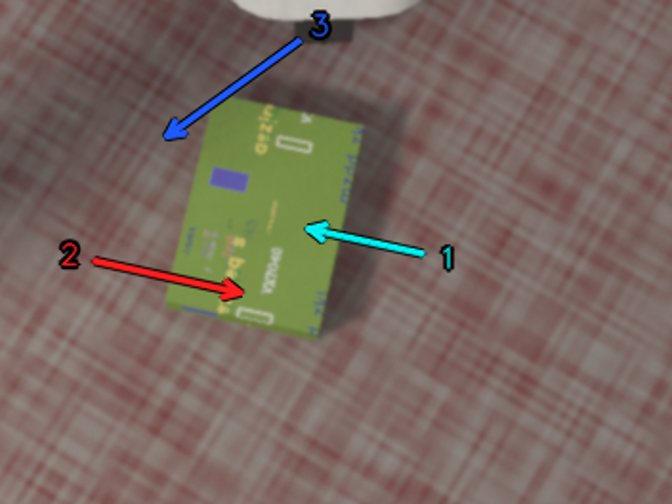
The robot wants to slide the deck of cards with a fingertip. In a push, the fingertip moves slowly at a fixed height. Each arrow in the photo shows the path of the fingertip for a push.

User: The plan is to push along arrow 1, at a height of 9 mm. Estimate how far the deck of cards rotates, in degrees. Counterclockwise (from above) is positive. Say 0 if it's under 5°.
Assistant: 0
